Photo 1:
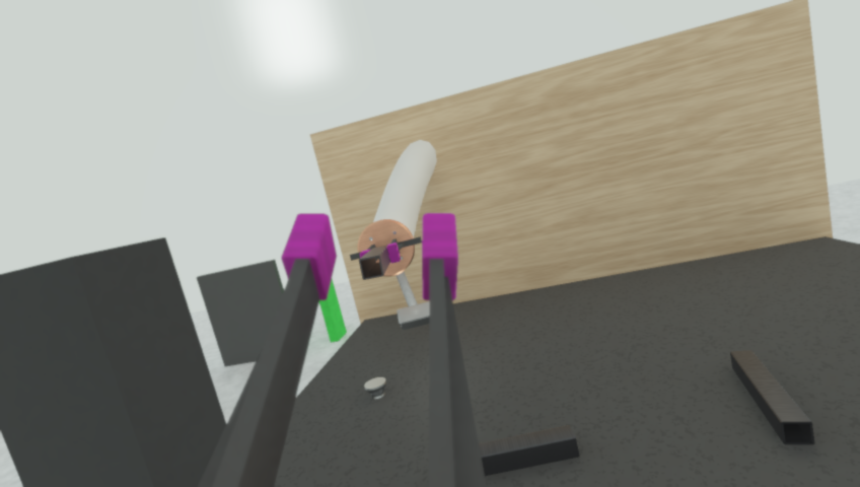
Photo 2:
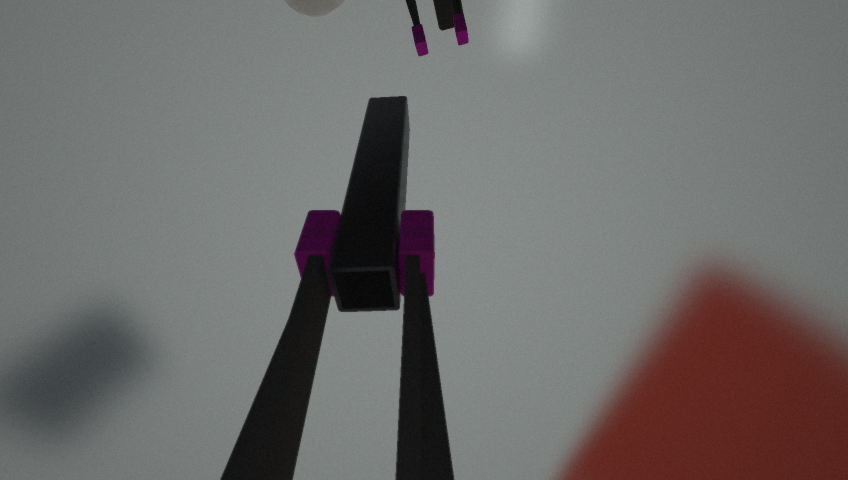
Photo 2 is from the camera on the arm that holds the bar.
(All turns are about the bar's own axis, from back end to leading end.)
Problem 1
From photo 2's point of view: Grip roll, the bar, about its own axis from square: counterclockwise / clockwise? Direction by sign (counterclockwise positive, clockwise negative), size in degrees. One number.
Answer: 3
